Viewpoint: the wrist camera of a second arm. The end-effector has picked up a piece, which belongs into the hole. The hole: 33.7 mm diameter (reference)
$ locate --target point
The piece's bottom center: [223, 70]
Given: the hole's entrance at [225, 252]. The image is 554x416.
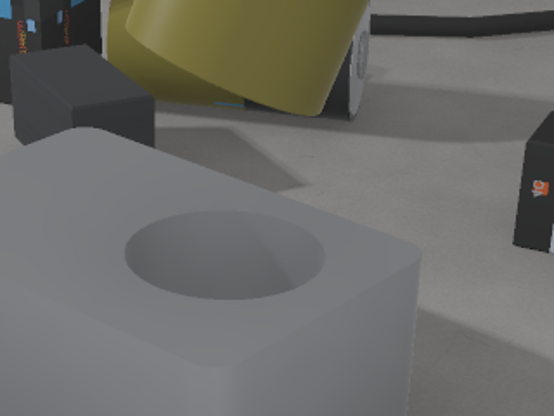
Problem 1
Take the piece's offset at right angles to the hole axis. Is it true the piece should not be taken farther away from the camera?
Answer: Yes
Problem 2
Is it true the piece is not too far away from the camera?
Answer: No
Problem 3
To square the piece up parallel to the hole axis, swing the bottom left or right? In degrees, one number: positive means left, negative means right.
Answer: -21.9
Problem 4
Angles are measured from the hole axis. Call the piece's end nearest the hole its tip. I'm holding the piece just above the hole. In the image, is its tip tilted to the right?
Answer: No
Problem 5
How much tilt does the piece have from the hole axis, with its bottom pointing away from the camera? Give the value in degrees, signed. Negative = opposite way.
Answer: -9.5
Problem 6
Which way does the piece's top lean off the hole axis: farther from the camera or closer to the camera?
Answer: Farther
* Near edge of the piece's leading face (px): [229, 93]
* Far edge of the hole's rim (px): [225, 210]
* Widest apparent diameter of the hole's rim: 201 px
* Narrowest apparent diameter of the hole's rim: 89 px
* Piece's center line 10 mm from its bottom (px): [248, 8]
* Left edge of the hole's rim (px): [124, 250]
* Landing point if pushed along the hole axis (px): [221, 249]
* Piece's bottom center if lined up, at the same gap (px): [227, 73]
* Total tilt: 23.7 degrees
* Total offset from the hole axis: 1.5 mm
